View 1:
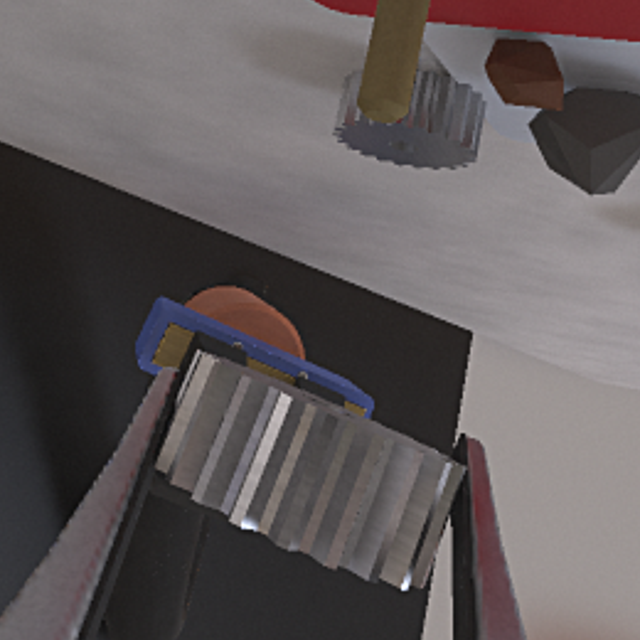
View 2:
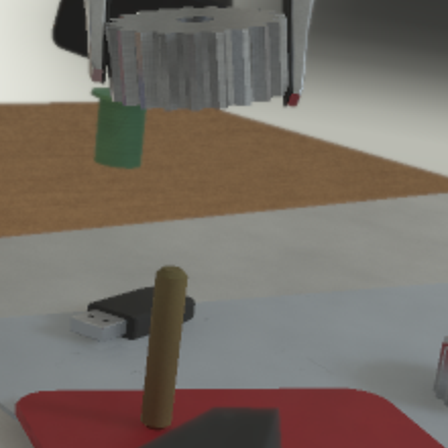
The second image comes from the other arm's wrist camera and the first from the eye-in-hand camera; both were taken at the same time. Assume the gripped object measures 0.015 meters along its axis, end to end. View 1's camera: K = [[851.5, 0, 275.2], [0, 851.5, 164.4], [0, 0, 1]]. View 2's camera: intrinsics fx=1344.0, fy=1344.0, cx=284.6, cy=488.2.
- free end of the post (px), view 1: [380, 117]
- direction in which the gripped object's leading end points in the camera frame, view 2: [0.03, 0.89, 0.46]
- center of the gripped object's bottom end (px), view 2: [199, 92]
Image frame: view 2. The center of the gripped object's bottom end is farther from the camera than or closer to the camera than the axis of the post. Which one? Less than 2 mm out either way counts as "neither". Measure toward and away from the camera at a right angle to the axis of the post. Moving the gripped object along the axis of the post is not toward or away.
closer
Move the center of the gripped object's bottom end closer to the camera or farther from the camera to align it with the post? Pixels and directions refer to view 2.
farther
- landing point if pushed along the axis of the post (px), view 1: [386, 125]
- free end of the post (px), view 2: [172, 268]
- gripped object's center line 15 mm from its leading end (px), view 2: [195, 21]
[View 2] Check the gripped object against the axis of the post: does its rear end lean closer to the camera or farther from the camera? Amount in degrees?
closer, 3°
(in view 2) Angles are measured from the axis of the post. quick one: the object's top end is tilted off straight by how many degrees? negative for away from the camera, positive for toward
+3°
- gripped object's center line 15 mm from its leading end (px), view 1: [287, 513]
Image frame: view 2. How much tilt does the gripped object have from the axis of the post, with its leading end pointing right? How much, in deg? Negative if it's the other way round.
10
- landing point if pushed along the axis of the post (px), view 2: [179, 273]
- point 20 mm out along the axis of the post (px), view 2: [181, 184]
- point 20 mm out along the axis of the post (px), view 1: [352, 250]
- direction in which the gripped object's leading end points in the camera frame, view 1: [0.39, -0.90, 0.19]
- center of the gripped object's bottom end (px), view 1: [329, 406]
